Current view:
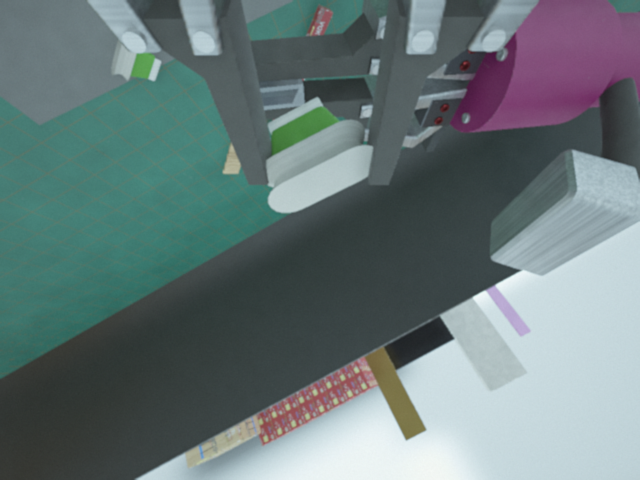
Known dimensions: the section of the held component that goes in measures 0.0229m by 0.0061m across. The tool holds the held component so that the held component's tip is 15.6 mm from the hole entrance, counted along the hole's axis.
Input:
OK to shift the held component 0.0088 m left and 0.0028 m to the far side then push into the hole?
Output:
Not yet. Tilt the held component's back end 10.3° left, pivoting on its tip. Twist it 18.0° clockwise, as seen from its back end. Then make that move, and slide it straight in.

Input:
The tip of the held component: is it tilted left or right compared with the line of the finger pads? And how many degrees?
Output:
Left, 19.4°
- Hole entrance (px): (271, 98)
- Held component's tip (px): (295, 115)
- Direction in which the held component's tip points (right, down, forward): [-0.33, -0.82, 0.47]
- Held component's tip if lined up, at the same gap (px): (274, 123)
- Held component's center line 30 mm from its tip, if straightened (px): (304, 172)
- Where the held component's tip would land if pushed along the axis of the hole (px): (291, 90)
